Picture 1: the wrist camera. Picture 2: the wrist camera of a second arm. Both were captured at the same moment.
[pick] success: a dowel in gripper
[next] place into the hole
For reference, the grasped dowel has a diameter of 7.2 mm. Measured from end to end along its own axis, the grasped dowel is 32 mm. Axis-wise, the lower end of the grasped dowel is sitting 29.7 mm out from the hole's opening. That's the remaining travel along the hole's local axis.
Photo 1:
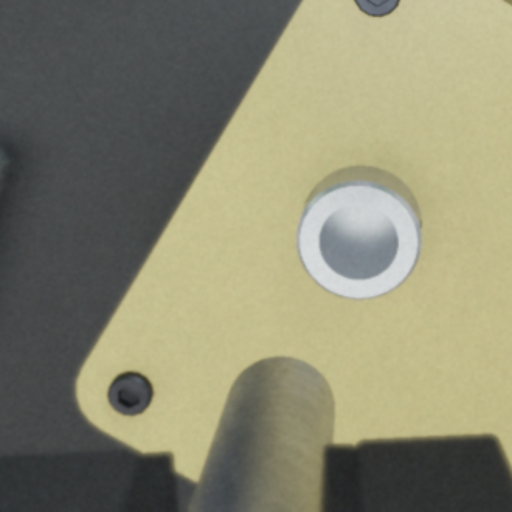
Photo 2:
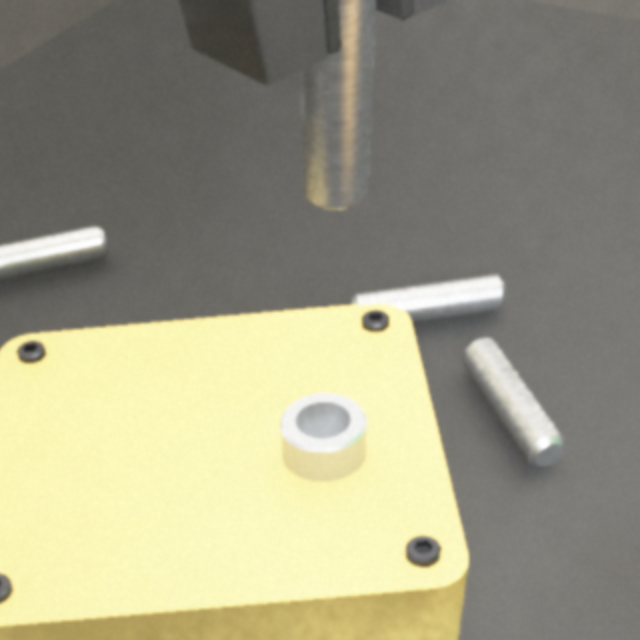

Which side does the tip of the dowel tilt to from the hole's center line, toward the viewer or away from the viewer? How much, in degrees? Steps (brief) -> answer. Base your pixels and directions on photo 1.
If it were straight, the dowel would be seen about 28° from end-on
It's seen about 20° from end-on
Its tail end leans 28 - 20 = 8° toward the viewer, so its tip points away from the viewer
So: away, 8 degrees
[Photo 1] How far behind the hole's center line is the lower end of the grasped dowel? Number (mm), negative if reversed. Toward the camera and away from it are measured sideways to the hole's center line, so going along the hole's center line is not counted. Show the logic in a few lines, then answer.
Photo 1: tip at [281, 403], hole at [358, 242]
Photo 2: tip at [335, 195], hole at [323, 419]
Let g be the gap along the axis, d the offset away from photo 1's camera, and s the offset to the right in photo 1
s ≈ -3.3 mm
In photo 1 it looks 11.3 mm out along the axis: 0.33 g + 0.94 d + 0.05 s = 11.3
In photo 2 it looks 24.5 mm out along the axis: 0.76 g + 0.6 d - 0.26 s = 24.5
Solving: g = 29.7 mm, d = 1.8 mm
So: 1.8
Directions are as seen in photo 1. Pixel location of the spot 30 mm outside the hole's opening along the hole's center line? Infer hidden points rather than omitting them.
[334, 389]
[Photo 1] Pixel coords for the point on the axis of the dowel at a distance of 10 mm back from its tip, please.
[269, 465]
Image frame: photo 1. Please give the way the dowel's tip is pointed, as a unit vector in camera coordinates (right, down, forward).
[-0.04, -0.11, 0.99]
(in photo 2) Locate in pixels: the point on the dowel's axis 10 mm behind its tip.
[336, 110]
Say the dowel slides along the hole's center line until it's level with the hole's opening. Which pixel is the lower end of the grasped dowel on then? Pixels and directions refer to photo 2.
[339, 404]
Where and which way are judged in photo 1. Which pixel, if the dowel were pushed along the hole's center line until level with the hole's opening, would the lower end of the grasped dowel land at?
[320, 254]
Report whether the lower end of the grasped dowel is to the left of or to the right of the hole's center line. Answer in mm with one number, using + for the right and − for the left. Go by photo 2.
2.2
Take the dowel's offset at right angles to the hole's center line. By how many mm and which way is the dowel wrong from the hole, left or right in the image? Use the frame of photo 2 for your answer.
2.2 mm right
